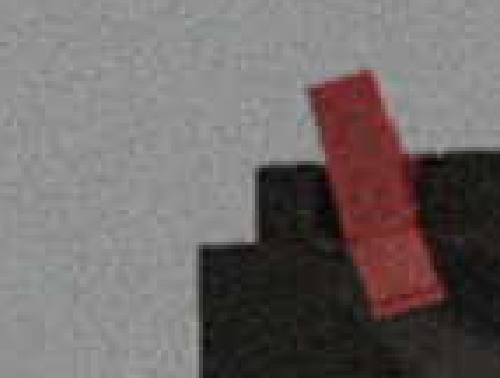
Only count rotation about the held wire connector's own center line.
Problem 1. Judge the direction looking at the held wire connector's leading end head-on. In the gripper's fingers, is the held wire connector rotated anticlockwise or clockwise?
anticlockwise
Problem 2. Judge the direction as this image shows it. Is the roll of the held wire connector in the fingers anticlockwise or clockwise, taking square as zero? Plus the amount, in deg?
19° anticlockwise
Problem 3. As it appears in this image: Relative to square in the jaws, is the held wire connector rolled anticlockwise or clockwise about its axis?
anticlockwise
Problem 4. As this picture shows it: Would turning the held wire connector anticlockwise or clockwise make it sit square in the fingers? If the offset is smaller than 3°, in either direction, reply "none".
clockwise
